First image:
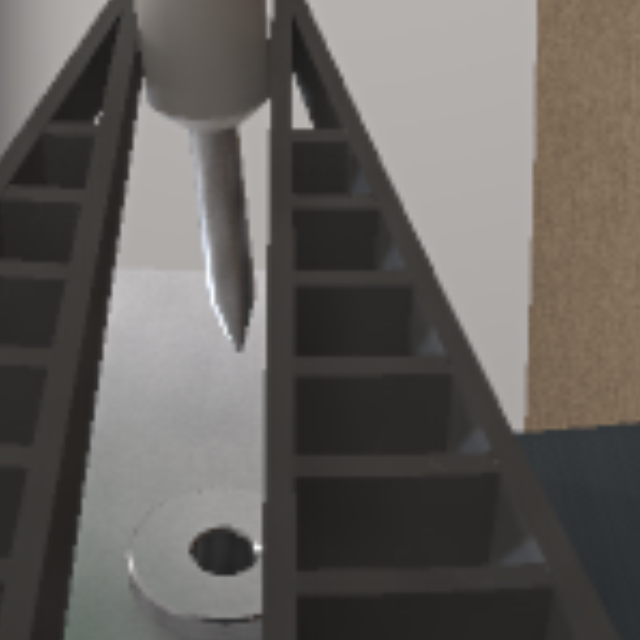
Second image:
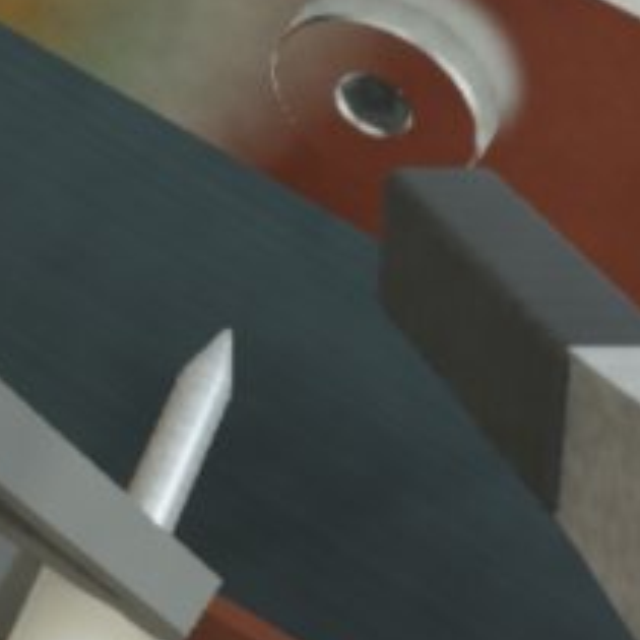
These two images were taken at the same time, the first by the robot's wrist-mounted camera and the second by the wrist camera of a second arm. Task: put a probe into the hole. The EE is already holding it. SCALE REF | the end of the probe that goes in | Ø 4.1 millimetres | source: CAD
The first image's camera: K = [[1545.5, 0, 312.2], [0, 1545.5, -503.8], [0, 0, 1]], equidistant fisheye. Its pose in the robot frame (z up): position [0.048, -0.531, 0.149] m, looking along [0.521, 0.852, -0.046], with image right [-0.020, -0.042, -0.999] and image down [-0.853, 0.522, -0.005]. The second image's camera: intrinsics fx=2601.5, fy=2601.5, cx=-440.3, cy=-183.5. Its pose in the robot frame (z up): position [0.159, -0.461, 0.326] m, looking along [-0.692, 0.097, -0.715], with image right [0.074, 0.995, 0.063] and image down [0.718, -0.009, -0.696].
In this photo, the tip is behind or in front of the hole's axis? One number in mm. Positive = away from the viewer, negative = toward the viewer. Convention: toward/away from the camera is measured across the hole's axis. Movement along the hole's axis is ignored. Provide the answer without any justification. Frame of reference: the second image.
2
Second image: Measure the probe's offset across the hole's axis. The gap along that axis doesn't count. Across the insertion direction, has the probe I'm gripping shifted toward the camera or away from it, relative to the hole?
It has shifted away from the camera.
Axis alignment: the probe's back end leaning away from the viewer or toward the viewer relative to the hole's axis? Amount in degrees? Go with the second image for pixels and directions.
6° toward
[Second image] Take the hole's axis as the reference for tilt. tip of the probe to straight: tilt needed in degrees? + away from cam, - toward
-6°
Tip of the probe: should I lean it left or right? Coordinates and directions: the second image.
Right.
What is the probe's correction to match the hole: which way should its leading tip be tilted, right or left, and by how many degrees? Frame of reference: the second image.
Right, 8 degrees
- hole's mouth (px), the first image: (224, 550)
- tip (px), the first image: (239, 350)
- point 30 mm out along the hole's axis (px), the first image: (218, 335)
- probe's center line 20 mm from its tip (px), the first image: (217, 158)
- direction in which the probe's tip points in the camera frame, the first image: [0.08, 1.00, 0.03]
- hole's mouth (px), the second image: (373, 105)
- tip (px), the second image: (228, 331)
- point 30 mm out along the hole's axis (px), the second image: (216, 334)
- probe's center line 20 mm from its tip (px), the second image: (149, 512)
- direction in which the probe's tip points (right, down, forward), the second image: [0.48, -0.55, 0.69]
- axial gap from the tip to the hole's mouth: 28 mm
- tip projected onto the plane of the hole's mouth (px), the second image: (372, 120)
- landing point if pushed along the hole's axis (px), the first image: (242, 547)
